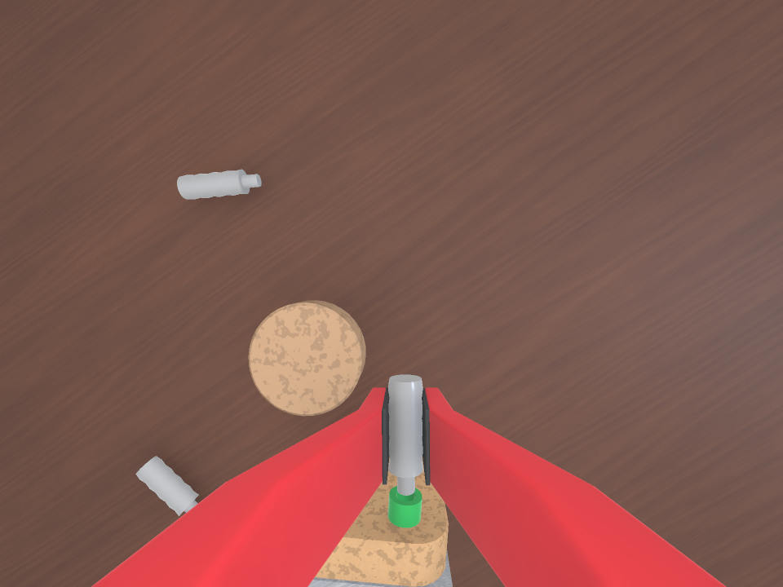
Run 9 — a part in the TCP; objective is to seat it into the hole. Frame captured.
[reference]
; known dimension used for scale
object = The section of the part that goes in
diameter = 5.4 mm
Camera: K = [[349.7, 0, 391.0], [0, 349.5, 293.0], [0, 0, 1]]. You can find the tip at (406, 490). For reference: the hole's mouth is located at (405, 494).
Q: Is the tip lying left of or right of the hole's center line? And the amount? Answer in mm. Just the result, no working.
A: 0.0 mm
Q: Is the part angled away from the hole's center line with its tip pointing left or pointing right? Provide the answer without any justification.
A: Right
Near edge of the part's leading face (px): (405, 495)
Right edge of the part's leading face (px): (414, 491)
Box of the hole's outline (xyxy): [396, 489, 415, 500]
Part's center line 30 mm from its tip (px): (405, 391)
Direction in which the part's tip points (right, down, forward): [0.01, 1.00, 0.00]
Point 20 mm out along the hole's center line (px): (410, 429)
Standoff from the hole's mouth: 1.3 mm
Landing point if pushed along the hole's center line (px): (405, 494)
